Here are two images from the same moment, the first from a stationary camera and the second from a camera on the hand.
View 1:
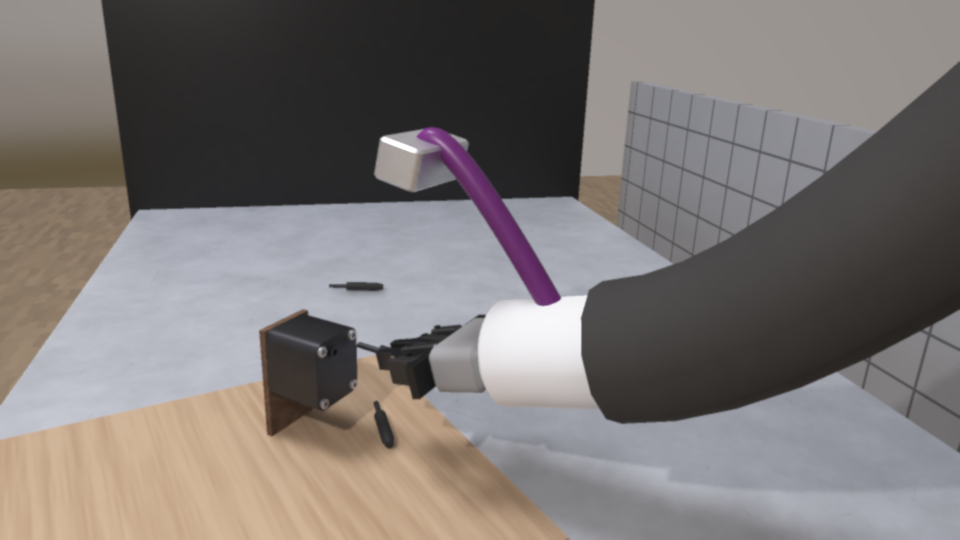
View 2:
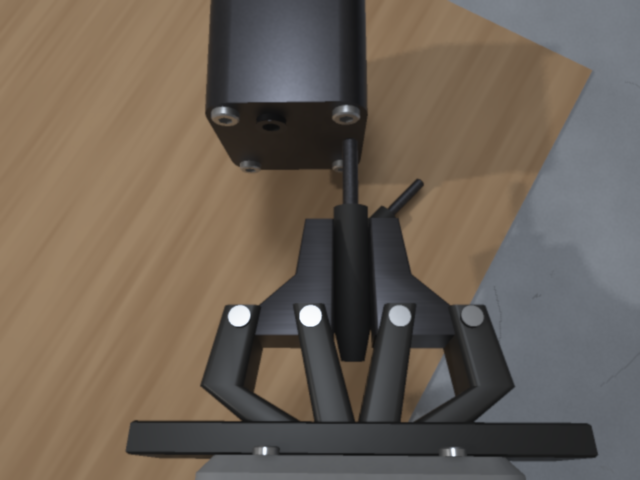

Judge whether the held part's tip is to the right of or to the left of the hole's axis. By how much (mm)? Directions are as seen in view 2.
20.2 mm right
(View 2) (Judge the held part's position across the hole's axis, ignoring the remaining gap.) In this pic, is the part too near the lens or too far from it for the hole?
Too far
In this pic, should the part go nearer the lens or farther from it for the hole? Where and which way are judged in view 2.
Nearer
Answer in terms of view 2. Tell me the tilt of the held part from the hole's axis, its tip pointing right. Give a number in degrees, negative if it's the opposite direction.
0
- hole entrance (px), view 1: (335, 352)
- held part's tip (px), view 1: (358, 344)
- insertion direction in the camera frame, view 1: [-0.88, -0.19, 0.43]
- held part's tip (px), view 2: (349, 139)
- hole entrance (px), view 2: (271, 127)
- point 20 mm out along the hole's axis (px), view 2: (269, 202)
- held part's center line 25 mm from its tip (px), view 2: (351, 235)
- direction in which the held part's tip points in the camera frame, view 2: [0.00, -0.98, 0.17]
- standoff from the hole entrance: 2.8 mm
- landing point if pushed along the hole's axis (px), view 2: (349, 129)
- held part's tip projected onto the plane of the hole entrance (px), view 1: (354, 343)
